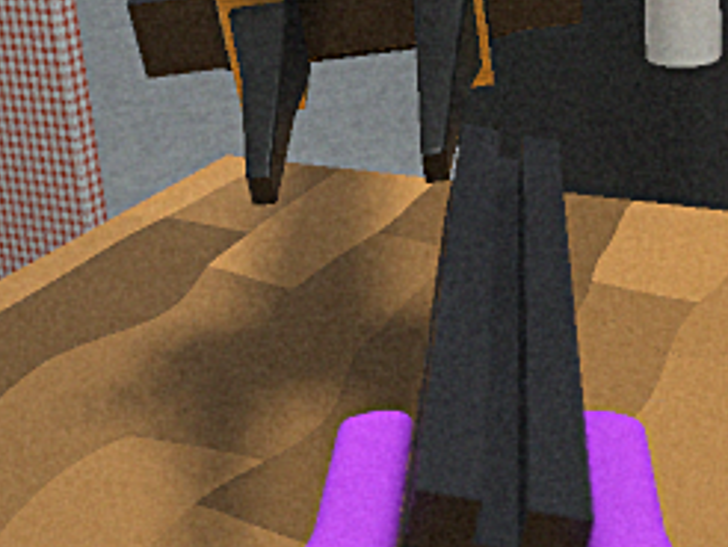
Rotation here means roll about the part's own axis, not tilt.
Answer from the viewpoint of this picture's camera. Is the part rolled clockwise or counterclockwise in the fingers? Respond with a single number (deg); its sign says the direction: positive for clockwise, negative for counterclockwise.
12

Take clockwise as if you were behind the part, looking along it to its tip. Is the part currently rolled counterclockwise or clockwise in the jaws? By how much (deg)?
12° clockwise

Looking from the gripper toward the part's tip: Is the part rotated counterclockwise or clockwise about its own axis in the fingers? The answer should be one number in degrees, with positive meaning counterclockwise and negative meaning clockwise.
-12

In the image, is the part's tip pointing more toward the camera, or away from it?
Away

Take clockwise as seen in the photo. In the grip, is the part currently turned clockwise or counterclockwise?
Clockwise
